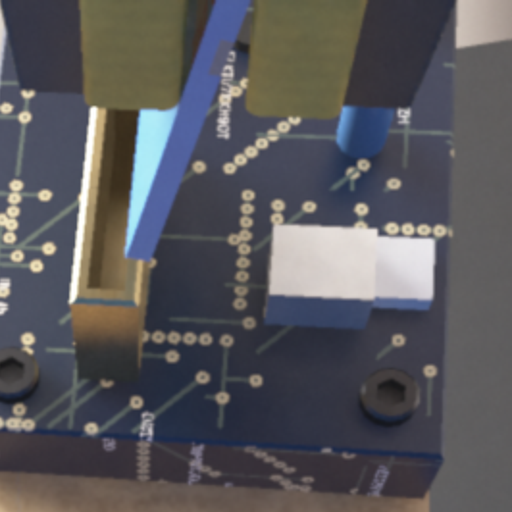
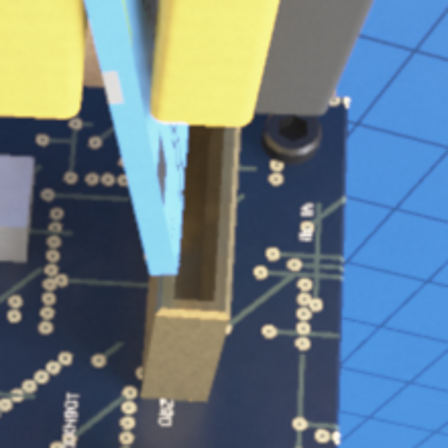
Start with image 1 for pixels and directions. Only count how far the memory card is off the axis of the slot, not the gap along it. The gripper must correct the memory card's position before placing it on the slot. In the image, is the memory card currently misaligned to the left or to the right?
To the right
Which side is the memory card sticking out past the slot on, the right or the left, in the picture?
right
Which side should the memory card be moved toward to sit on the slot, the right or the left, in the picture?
left
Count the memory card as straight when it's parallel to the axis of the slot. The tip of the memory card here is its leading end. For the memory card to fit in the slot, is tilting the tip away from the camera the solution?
Yes
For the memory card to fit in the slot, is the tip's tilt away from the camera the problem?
No
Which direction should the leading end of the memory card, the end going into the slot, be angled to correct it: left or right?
right
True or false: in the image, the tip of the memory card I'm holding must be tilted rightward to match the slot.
True
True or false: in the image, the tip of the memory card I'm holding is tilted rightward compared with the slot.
False
